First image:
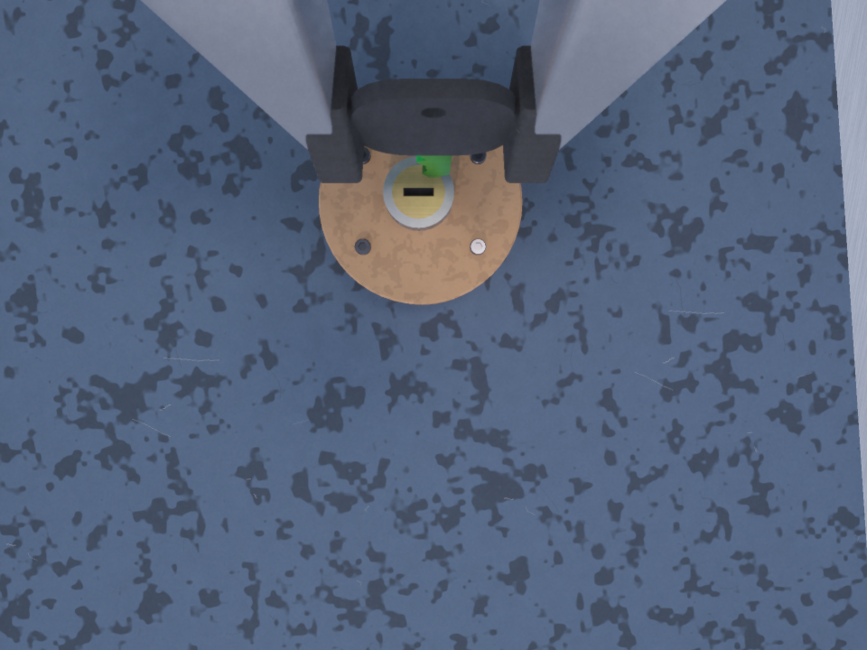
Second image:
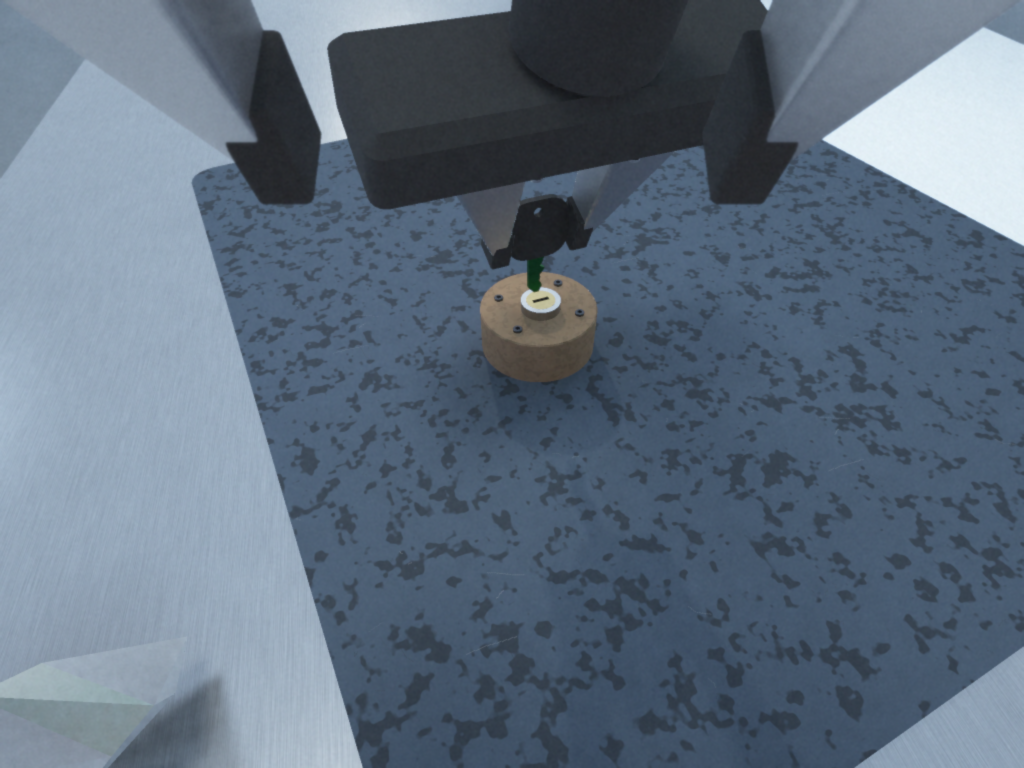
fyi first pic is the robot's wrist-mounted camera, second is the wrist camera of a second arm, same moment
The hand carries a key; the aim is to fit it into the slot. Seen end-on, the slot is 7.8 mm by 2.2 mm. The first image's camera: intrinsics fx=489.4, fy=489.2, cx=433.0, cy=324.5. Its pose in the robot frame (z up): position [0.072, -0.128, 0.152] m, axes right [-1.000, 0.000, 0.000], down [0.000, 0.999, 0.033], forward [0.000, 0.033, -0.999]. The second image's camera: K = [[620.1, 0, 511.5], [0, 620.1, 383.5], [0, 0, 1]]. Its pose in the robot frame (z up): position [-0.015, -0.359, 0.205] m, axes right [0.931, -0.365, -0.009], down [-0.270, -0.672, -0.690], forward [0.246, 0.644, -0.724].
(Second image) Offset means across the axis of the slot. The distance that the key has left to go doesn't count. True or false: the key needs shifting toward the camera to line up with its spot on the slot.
False
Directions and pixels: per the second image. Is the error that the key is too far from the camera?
No
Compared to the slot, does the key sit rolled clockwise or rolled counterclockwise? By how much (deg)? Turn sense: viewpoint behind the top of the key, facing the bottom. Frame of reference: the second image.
0 degrees
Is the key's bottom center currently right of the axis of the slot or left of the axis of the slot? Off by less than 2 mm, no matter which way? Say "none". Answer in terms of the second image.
Left
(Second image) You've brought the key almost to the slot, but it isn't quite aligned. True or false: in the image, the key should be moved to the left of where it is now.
False
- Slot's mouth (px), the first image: (418, 192)
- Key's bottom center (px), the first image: (433, 173)
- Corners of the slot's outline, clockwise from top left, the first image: (403, 187), (434, 187), (434, 196), (403, 196)
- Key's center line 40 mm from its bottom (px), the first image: (433, 102)
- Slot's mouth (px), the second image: (540, 299)
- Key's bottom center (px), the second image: (535, 290)
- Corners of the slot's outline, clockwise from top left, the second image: (531, 300), (547, 296), (549, 299), (533, 303)
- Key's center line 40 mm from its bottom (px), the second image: (537, 209)
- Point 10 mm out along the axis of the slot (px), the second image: (541, 282)
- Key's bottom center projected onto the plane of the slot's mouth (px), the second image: (535, 305)
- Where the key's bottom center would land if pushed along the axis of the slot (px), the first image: (433, 182)
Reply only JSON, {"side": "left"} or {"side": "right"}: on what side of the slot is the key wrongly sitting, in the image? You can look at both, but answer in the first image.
{"side": "right"}
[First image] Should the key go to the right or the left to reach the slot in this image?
The left
